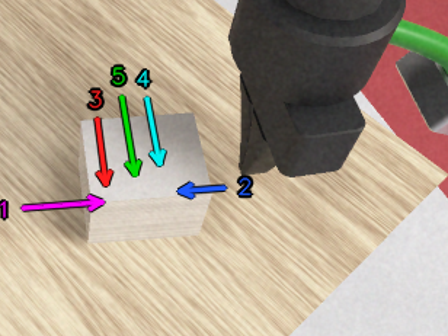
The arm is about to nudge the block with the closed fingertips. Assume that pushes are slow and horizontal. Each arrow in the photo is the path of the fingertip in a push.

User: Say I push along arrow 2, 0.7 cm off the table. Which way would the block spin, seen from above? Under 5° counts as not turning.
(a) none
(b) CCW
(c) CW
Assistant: a
